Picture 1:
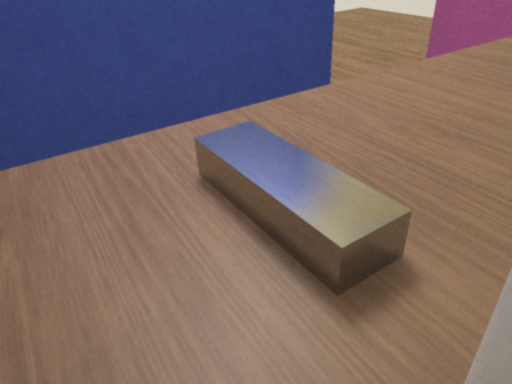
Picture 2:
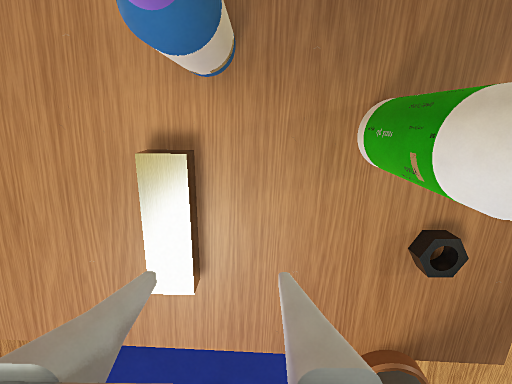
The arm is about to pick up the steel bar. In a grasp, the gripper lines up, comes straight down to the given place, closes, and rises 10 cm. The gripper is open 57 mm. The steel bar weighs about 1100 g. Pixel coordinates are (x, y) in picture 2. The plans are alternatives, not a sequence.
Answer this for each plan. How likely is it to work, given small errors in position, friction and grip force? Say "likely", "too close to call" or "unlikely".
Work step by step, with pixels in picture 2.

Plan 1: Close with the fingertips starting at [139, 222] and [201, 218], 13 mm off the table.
Way in: clear.
The fingers overlap it by 14 mm from their tips.
Width at the pads: 41 mm
Once gripped, the pads press on it about 5° from head-on.
Weight: about 1100 g
Center of mass: [171, 223], 3 mm horizontally from the middle of where it's gripped
The pads can hold that.
Answer: likely

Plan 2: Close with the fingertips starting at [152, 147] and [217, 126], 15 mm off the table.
Way in: a finger hits the steel bar at [145, 154].
Answer: unlikely

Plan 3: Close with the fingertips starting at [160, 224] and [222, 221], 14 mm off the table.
Way in: a finger hits the steel bar at [151, 226].
Answer: unlikely
